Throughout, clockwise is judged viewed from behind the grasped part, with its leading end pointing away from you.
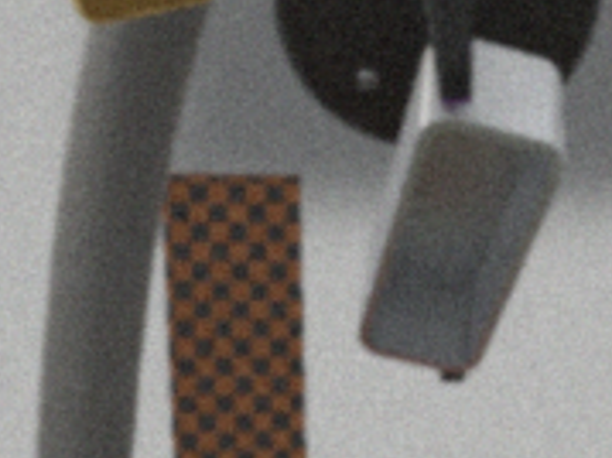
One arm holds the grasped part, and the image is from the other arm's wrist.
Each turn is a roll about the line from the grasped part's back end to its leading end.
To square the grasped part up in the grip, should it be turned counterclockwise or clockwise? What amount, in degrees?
Clockwise, 16 degrees
